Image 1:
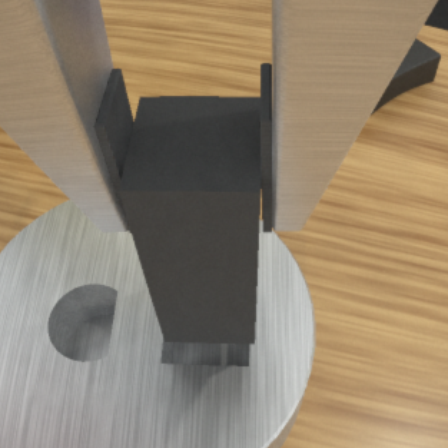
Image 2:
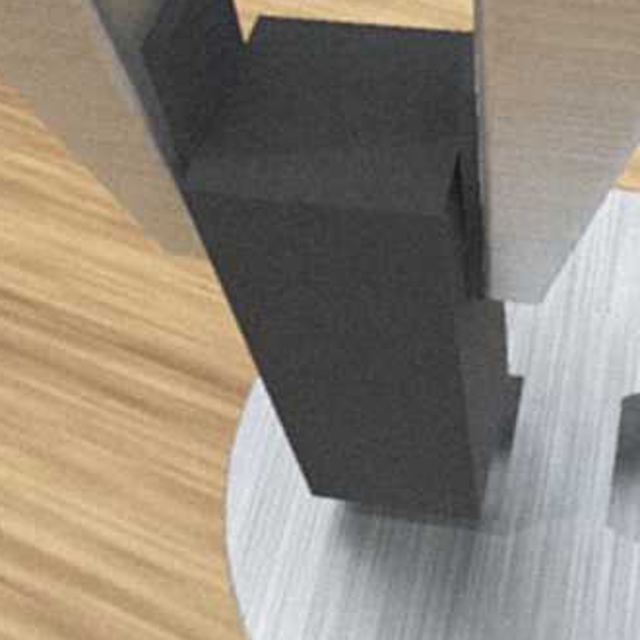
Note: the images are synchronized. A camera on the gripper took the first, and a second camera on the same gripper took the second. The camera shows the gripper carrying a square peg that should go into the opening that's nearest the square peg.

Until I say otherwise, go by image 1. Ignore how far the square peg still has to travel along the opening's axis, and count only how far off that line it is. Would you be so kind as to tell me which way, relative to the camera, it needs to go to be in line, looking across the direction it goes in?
Toward the camera

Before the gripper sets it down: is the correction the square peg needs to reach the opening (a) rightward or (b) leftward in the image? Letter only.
b

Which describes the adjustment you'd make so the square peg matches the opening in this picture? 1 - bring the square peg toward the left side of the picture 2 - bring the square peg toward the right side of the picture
1

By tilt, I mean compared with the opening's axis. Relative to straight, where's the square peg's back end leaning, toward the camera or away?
It's leaning toward the camera.

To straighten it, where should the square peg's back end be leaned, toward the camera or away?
It should be leaned away from the camera.
